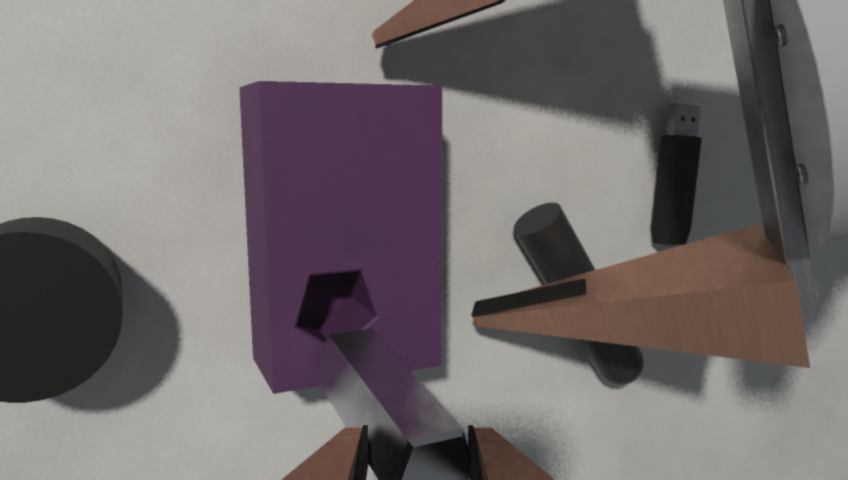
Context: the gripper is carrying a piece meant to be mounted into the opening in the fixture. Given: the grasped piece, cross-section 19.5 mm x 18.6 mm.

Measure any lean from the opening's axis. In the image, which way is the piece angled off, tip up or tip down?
Tip up
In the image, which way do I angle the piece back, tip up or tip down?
Tip down
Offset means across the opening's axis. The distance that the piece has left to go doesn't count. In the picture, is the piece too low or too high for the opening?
It's too low in the picture.
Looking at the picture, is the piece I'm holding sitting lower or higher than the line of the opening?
lower
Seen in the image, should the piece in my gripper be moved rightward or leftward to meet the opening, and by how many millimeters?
Leftward, 2.3 mm
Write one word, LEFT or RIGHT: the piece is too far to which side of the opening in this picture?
RIGHT
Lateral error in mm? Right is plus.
2.3 mm
